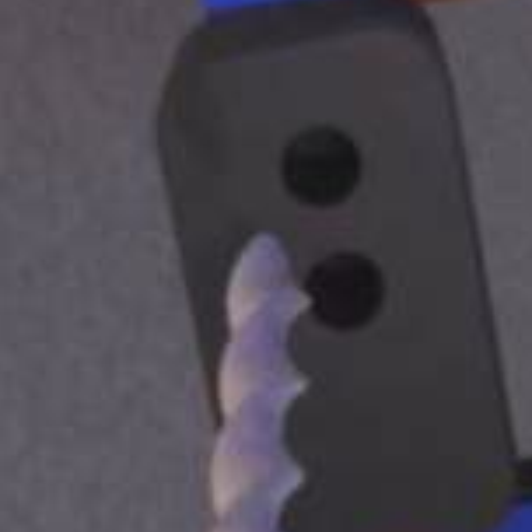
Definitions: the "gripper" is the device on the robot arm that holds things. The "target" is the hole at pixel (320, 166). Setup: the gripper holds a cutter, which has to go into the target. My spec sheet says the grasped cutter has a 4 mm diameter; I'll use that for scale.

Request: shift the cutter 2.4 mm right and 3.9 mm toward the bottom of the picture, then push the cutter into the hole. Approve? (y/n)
No. That move goes the wrong way. Swing the cutter's tail end 9.1° toward the top of the picture, pivoting on its leading end. Shift the cutter 2.4 mm right and 3.9 mm toward the top of the picture. Then push it straight in.
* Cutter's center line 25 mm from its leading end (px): (257, 483)
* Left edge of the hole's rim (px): (279, 166)
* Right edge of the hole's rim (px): (362, 167)
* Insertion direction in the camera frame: [0.08, -0.34, 0.94]
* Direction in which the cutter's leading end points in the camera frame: [0.08, -0.48, 0.87]
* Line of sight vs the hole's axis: 10.0°
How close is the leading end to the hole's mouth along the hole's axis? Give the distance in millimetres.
Unclear when looking along the axis: roughly 0 to 10 mm. A look from the side would settle it.
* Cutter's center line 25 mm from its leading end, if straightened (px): (263, 395)
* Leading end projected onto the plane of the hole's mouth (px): (272, 240)
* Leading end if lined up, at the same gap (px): (321, 192)
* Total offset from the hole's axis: 4.6 mm
